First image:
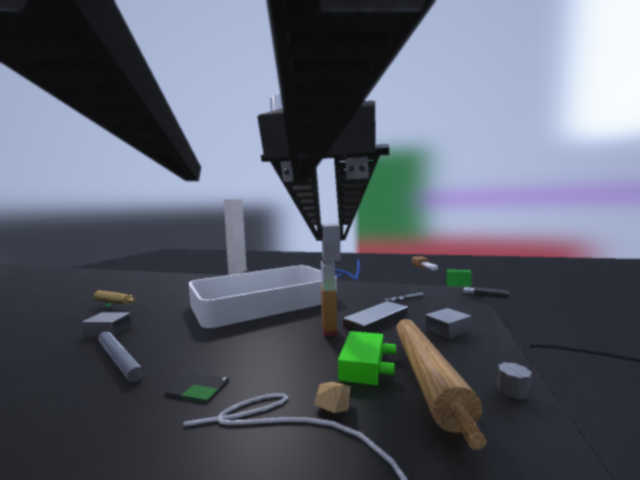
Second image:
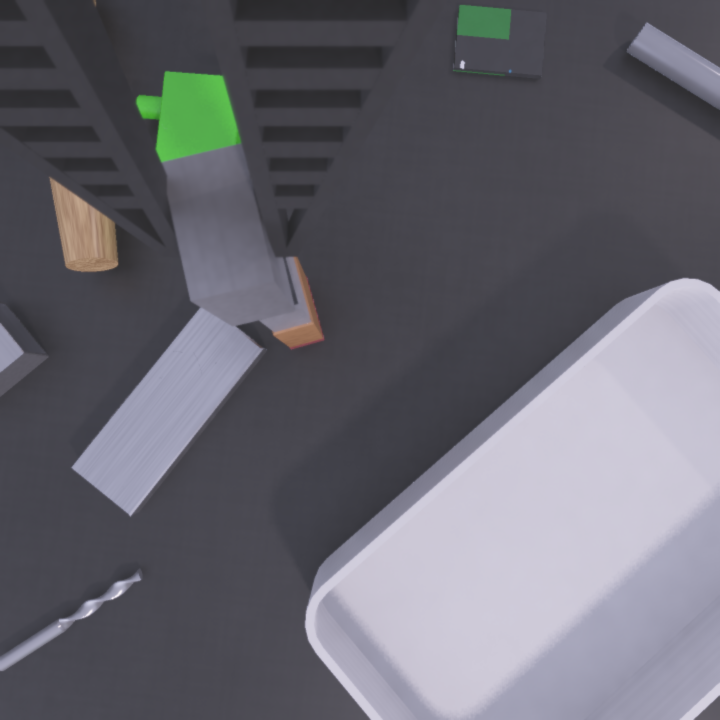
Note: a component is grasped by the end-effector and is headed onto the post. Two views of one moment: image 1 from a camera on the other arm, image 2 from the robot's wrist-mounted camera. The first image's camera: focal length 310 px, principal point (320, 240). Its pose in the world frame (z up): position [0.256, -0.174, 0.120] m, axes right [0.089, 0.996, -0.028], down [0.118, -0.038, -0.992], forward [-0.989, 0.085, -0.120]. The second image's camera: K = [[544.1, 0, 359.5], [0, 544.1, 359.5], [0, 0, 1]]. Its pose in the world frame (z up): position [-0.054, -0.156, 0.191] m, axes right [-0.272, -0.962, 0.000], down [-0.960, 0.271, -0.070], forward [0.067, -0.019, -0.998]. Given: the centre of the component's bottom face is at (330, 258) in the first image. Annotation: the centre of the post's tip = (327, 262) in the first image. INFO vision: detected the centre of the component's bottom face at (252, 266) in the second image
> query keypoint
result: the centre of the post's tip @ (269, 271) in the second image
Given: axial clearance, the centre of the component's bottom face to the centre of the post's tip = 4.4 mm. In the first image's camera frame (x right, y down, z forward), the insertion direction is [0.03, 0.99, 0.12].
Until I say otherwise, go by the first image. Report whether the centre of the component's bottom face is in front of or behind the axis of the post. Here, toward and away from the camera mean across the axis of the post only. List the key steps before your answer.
The first image: lower end at (330, 258), post at (327, 262)
The second image: lower end at (252, 266), post at (269, 271)
Let g be the gap along the axis, d the offset away from the first image's camera, and s the offset to the right in the first image
s ≈ 3.1 mm
In the first image it looks 4.1 mm out along the axis: 0.98 g + 0.19 d = 4.1
In the second image it looks 3.2 mm out along the axis: 0.28 g - 0.86 d + 0.43 s = 3.2
Solving: g = 4.3 mm, d = -0.8 mm
So: In front

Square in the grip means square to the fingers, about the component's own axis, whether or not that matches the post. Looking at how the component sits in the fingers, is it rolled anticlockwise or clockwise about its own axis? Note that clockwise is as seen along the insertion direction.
Anticlockwise

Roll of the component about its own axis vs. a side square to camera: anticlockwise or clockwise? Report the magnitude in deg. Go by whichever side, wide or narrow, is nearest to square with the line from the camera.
Anticlockwise, 5 degrees

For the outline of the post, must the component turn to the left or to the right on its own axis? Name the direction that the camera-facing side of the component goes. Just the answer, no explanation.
Right

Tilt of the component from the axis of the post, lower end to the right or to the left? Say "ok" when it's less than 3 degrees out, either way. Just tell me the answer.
ok

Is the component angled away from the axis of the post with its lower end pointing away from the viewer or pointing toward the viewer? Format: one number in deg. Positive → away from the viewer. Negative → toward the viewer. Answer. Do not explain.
1

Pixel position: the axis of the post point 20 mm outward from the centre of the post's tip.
(327, 240)

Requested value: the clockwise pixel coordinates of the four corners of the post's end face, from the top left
(320, 260), (331, 260), (335, 264), (323, 265)

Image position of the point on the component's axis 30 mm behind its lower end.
(330, 225)

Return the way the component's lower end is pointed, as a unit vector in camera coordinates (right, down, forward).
[0.03, 0.99, 0.13]

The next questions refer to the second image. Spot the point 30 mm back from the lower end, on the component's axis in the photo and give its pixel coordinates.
(216, 221)

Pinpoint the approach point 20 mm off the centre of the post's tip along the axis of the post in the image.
(252, 248)

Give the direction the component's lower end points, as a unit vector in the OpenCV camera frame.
[0.00, 0.08, 1.00]

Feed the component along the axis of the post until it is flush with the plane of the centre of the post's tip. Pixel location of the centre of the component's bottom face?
(255, 270)

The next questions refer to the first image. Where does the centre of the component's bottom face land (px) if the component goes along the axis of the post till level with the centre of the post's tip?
(331, 262)
